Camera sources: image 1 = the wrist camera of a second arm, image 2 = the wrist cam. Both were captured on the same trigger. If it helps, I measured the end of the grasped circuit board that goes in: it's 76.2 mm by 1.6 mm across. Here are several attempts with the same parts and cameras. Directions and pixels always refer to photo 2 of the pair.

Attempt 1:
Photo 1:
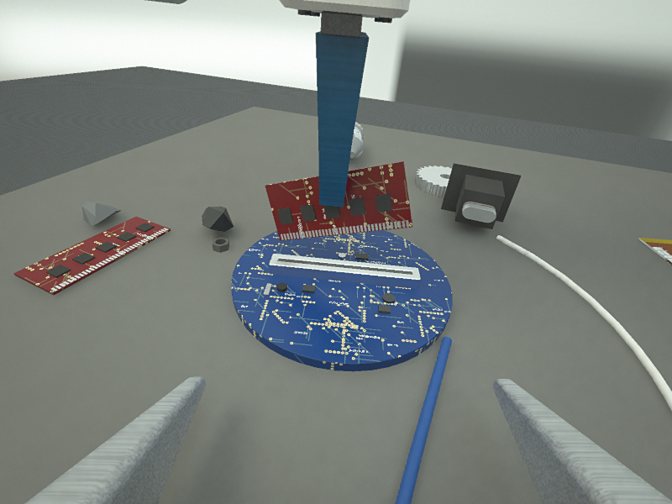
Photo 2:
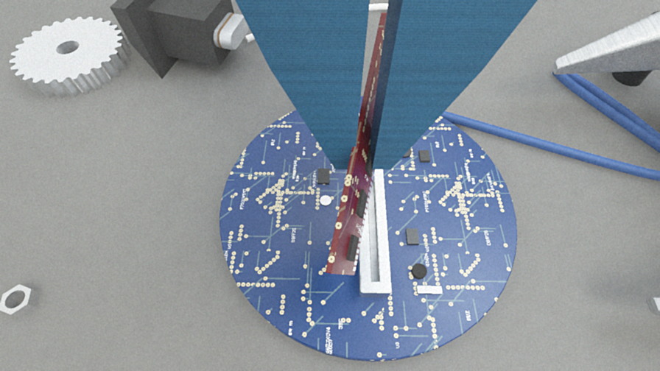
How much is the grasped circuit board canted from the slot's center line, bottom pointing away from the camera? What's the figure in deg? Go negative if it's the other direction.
19

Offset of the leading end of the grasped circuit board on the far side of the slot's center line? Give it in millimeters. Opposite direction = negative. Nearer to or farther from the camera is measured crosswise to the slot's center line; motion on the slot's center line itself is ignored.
-3.9

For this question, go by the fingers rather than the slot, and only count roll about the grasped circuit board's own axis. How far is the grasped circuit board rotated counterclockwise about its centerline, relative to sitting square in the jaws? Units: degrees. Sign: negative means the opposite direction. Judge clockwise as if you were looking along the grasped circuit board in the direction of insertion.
-12

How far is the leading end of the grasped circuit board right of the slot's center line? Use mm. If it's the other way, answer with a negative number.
-0.7

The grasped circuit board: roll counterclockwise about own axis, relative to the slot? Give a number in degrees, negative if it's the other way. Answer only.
-14

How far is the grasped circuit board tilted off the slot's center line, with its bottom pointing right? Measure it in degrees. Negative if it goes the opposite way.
10
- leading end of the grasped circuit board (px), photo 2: (373, 168)

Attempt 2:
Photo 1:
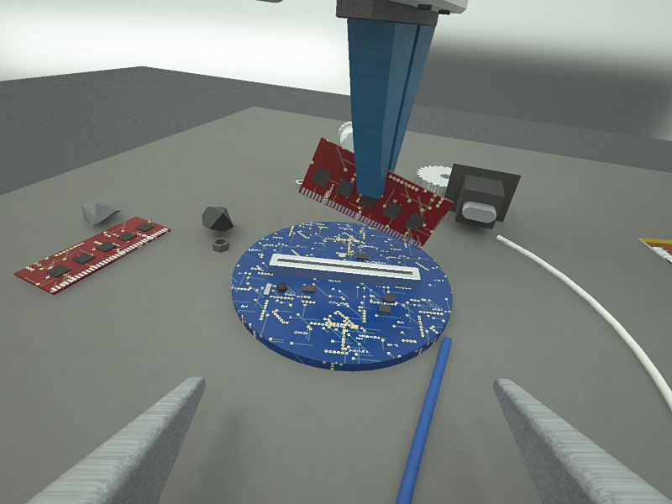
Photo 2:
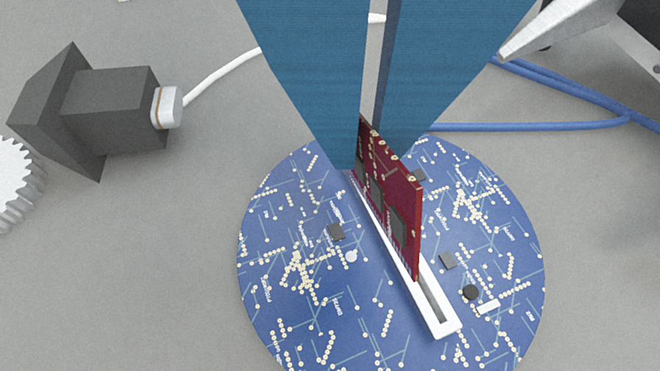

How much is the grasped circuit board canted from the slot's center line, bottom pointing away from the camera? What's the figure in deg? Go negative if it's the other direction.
-16

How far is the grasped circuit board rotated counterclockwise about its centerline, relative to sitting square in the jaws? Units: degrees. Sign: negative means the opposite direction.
17

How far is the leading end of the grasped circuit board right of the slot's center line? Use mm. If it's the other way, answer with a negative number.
-13.0

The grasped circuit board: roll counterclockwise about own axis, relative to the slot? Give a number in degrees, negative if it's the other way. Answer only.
-4

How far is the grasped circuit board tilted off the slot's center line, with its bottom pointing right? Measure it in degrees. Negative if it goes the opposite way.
12
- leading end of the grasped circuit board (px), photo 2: (364, 196)
